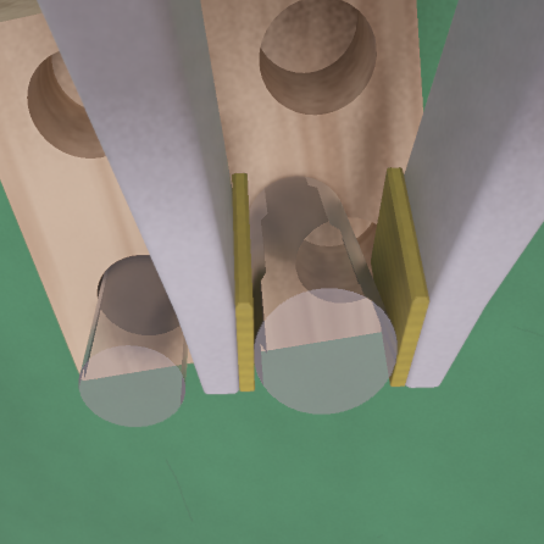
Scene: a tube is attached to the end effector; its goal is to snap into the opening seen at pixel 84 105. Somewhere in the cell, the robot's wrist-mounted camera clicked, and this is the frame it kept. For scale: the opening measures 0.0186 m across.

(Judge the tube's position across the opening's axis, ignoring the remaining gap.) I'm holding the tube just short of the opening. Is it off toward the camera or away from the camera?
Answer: It's off away from the camera.
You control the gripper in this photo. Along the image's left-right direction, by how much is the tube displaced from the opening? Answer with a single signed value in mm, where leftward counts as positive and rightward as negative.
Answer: -37.3 mm
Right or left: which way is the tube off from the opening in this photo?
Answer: It's off to the right.
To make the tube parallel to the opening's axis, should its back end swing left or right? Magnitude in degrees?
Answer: right, 1°
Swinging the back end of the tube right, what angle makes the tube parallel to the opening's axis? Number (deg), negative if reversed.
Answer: +1
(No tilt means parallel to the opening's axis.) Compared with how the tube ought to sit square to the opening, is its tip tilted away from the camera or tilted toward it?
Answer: Away from the camera
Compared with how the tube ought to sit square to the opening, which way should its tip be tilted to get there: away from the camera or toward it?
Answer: Toward it
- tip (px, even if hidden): (295, 222)
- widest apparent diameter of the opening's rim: 119 px
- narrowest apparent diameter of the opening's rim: 106 px
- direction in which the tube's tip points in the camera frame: [0.00, -0.43, 0.90]
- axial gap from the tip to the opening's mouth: 1.4 mm
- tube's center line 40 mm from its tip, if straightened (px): (318, 363)
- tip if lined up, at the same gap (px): (83, 108)
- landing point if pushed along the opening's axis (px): (295, 218)
